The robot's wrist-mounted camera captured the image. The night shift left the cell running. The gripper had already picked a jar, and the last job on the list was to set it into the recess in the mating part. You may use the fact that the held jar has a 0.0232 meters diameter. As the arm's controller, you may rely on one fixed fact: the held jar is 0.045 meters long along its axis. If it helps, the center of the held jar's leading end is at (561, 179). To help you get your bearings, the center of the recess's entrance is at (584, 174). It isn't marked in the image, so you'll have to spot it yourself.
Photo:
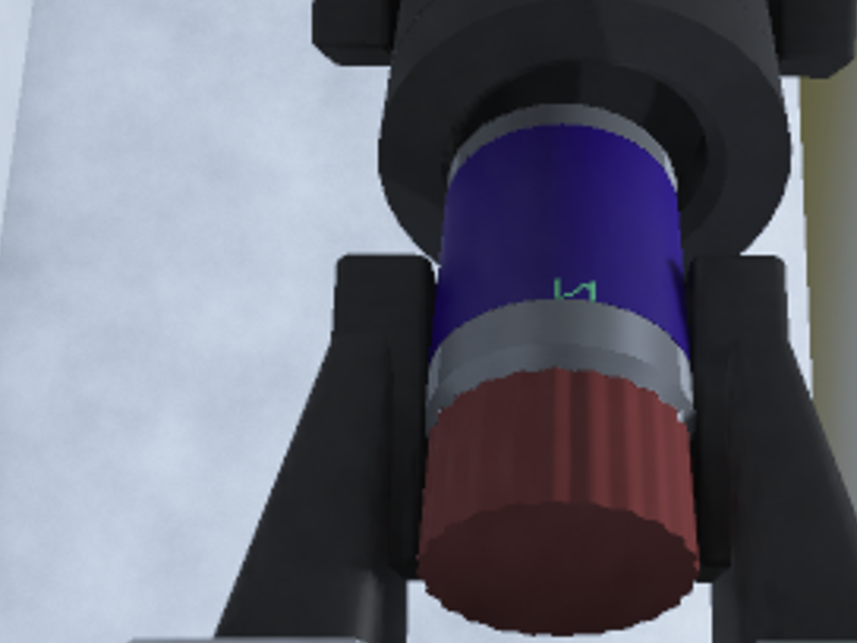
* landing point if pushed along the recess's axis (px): (561, 177)
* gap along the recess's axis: 0 mm
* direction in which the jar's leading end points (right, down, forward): [0.01, -0.77, 0.64]
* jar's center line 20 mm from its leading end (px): (560, 328)
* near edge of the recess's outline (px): (584, 73)
